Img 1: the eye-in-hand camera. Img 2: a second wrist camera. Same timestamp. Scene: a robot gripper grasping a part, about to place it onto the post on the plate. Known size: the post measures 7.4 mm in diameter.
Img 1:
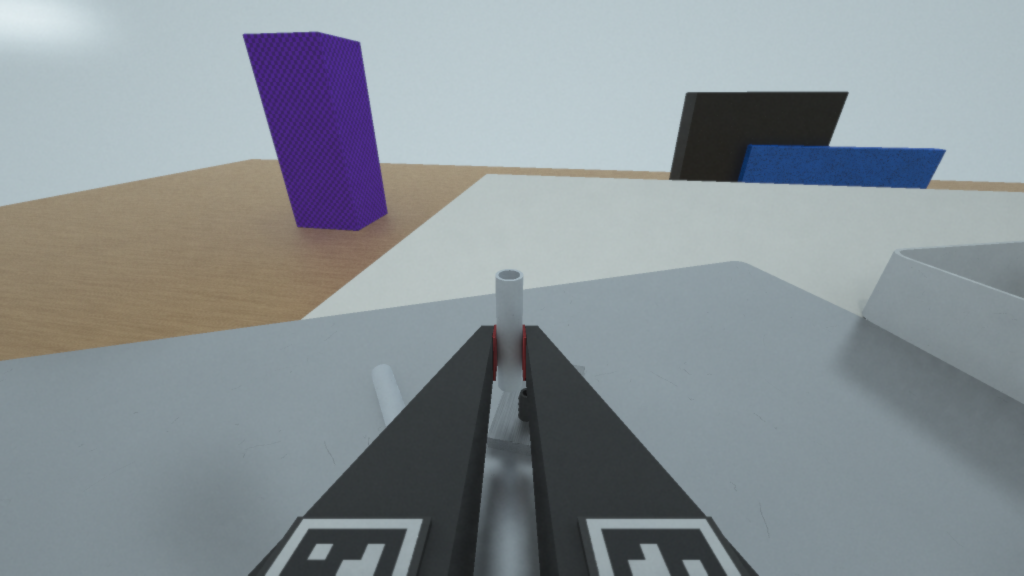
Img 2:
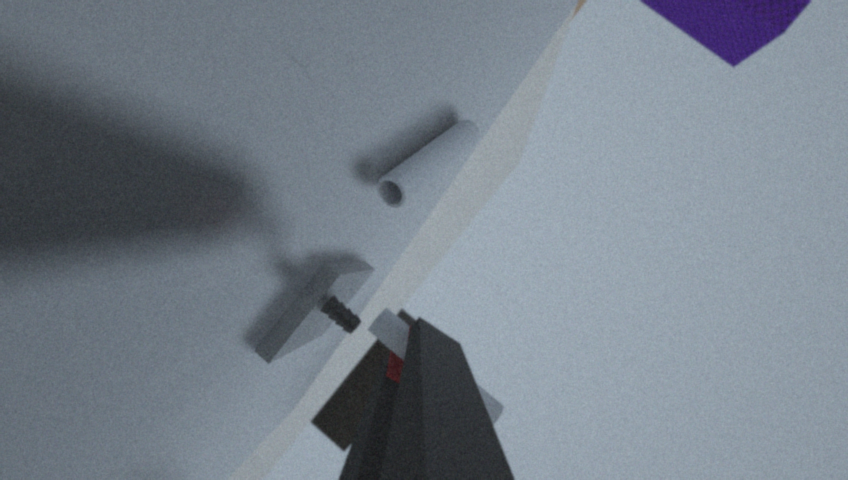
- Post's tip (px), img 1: (526, 392)
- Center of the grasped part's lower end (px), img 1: (509, 384)
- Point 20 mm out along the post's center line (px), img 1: (527, 354)
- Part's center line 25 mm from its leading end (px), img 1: (509, 335)
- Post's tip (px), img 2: (356, 327)
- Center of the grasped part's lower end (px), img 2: (377, 318)
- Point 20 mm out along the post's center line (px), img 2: (400, 365)
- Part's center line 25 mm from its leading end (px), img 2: (433, 366)
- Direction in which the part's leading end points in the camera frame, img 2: [-0.77, -0.63, 0.10]
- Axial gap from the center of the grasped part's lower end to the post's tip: 4 mm
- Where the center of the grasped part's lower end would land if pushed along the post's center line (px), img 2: (369, 311)
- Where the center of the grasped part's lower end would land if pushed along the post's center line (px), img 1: (509, 390)
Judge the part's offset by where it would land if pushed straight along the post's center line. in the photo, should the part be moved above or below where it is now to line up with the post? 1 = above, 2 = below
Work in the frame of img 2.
2
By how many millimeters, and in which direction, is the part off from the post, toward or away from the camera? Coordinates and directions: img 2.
2 mm toward the camera
